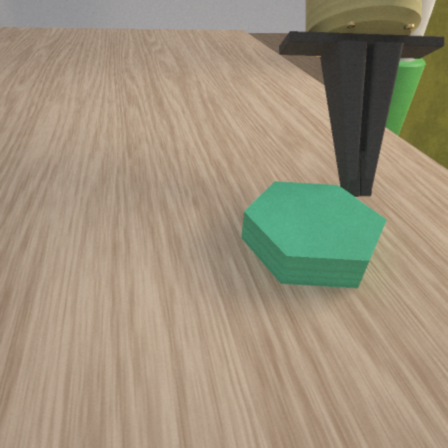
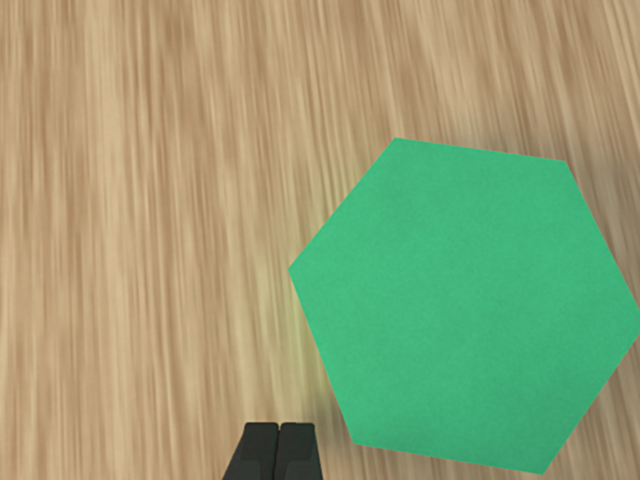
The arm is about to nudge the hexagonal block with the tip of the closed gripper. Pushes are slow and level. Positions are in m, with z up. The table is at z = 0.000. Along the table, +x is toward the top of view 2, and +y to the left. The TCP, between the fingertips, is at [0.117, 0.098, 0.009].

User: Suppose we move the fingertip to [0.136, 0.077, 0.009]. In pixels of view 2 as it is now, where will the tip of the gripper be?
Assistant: [372, 356]

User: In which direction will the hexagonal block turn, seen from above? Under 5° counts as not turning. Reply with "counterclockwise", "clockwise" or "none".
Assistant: none

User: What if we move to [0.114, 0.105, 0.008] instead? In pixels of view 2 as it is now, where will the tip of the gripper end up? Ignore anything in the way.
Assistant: [250, 454]
